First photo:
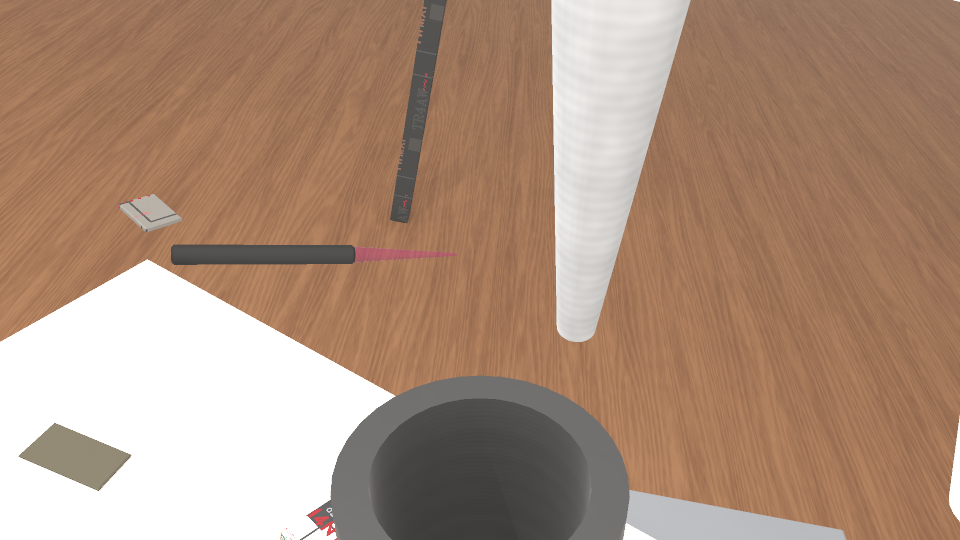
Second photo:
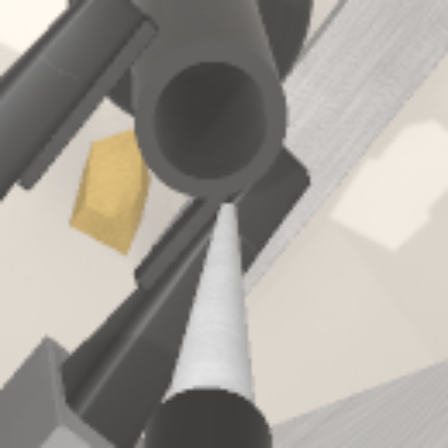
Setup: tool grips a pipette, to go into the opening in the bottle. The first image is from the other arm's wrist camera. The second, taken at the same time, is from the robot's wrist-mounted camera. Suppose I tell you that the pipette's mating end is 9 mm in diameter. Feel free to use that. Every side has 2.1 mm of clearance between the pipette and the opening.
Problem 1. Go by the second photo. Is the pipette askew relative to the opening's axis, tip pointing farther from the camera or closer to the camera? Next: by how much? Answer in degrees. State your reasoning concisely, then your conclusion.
Tip at (227, 210)
30 mm back along its center line: (215, 357)
If it were straight, that would be at (248, 323)
The difference has a component of 28.4 px farther from the camera
At about 9.79 px/mm, that's 28.4 / 9.79 = 2.9 mm
Its back end leans asin(2.9 / 30) = 6° that way, so its tip points closer to the camera
Final answer: closer, 6°

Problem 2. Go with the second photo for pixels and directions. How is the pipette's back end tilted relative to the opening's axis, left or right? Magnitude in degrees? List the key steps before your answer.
Tip at (227, 210)
30 mm back along its center line: (215, 357)
If it were straight, that would be at (248, 323)
The difference has a component of 38.7 px left
At about 10.57 px/mm, that's 38.7 / 10.57 = 3.7 mm
Its back end leans asin(3.7 / 30) = 7° that way, so its tip points right
Final answer: left, 7°

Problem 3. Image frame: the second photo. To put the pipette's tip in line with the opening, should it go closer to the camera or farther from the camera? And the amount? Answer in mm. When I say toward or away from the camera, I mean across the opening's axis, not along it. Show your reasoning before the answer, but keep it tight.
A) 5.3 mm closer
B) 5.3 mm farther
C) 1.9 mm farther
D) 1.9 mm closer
The second photo: tip at (227, 210), opening at (210, 121)
The first photo: tip at (576, 327), opening at (479, 476)
Let g be the gap along the axis, d the offset away from the second photo's camera, and s the offset to the right in the second photo
s ≈ 0.1 mm
In the second photo it looks 9.3 mm out along the axis: 0.3 g + 0.96 d = 9.3
In the first photo it looks 6.7 mm out along the axis: 0.65 g - 0.45 d + 0.61 s = 6.7
Solving: g = 13.9 mm, d = 5.3 mm
Final answer: A
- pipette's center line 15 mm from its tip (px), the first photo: (615, 28)
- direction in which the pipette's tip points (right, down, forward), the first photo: [-0.01, 0.72, 0.69]
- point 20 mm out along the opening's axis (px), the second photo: (221, 181)
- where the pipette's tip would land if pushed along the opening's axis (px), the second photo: (220, 168)
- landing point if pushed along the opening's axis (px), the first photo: (559, 519)

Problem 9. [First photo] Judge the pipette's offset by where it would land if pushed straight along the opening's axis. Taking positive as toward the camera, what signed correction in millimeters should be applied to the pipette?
-2.8 mm

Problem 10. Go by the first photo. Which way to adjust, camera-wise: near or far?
Far.
